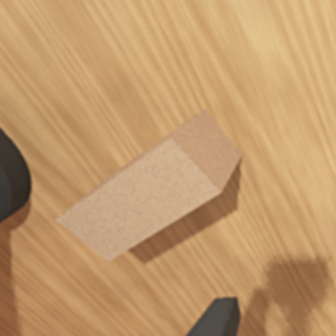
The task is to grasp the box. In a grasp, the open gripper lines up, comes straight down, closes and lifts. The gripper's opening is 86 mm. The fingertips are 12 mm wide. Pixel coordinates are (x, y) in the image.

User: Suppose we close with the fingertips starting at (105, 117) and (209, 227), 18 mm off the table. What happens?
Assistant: It's held firmly, and lifts cleanly.
